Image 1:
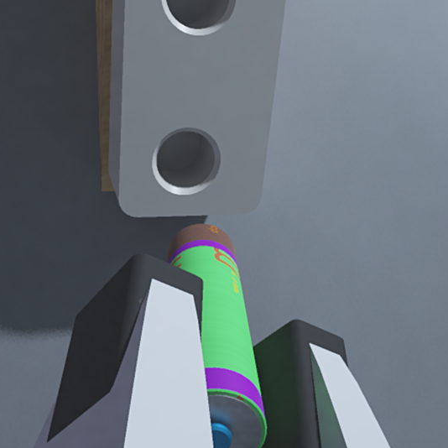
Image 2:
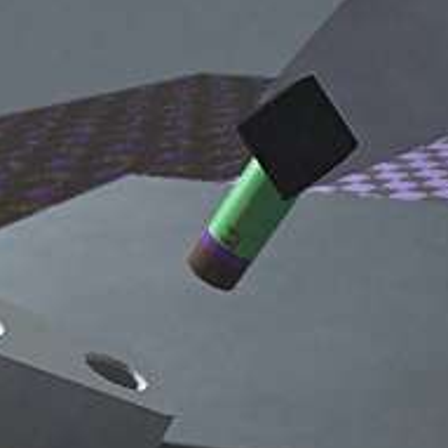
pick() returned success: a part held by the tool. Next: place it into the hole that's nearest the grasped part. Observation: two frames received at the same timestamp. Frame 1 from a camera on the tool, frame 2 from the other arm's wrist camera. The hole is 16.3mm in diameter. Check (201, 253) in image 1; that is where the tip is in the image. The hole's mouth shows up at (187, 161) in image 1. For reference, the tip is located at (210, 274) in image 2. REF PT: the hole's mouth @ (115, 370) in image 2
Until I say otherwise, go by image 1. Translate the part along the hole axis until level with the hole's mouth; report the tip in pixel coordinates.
(167, 195)
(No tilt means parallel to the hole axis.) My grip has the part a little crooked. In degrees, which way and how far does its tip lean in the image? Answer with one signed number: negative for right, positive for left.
-13°
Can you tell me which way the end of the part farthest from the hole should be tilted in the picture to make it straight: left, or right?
Right
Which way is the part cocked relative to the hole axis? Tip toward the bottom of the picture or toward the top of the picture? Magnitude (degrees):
0°
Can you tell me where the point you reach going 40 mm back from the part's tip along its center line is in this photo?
(208, 381)
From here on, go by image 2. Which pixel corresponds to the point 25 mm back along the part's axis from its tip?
(264, 194)
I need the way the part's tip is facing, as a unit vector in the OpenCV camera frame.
[-0.46, 0.73, 0.51]
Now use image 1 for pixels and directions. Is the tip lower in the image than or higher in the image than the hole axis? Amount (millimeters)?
Lower, 9 mm
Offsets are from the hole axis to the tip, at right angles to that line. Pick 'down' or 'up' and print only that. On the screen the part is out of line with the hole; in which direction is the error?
down
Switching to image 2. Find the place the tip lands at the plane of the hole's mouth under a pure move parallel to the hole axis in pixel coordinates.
(149, 389)
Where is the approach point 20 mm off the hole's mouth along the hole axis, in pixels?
(147, 306)
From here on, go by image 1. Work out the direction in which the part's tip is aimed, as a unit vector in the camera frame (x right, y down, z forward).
[-0.07, -0.37, 0.93]
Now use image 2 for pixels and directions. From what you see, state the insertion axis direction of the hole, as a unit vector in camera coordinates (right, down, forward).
[-0.42, 0.85, 0.32]
